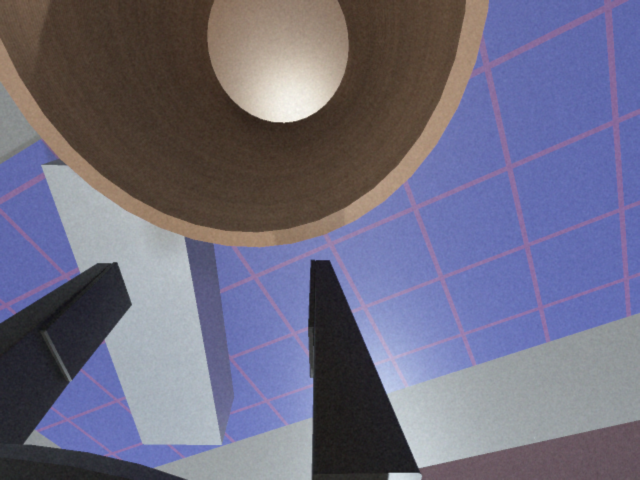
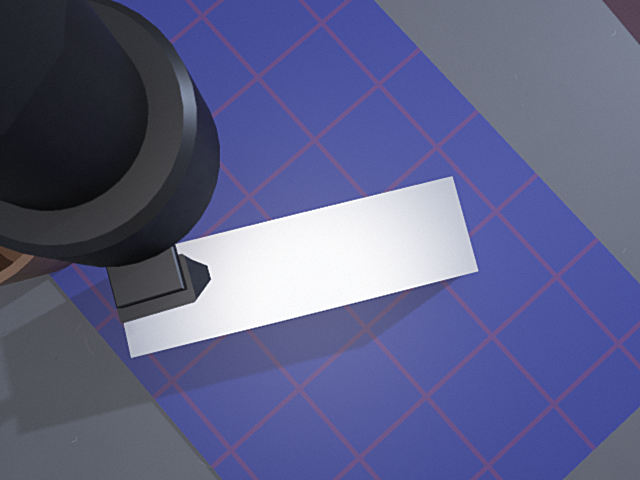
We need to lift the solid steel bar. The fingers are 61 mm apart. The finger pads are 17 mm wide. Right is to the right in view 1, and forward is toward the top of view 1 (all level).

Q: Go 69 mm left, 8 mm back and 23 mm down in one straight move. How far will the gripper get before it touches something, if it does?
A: About 56 mm
